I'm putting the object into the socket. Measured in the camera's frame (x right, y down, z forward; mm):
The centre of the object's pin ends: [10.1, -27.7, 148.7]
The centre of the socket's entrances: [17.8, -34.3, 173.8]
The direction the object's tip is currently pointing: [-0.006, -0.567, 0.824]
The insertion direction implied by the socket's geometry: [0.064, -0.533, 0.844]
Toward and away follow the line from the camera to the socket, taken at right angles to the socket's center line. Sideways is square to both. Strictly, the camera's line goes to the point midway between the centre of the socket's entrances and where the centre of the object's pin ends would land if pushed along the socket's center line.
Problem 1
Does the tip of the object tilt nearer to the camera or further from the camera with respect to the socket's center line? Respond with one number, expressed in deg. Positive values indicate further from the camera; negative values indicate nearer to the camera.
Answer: -3
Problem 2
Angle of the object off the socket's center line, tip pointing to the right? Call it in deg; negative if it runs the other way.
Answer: -4
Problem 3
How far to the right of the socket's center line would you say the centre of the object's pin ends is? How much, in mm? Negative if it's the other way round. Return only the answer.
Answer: -6
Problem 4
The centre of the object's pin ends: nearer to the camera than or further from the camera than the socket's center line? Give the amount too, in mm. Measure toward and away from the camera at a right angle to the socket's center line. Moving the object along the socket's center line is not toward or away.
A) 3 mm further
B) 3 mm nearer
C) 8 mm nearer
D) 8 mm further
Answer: C
